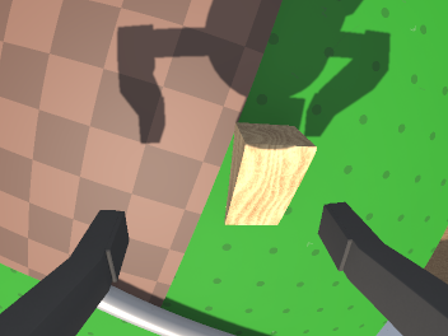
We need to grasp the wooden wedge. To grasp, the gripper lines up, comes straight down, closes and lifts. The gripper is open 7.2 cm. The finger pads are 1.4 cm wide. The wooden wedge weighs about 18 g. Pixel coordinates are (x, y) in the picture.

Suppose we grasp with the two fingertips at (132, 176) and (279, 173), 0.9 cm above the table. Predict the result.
A finger hits the wooden wedge on the way in.
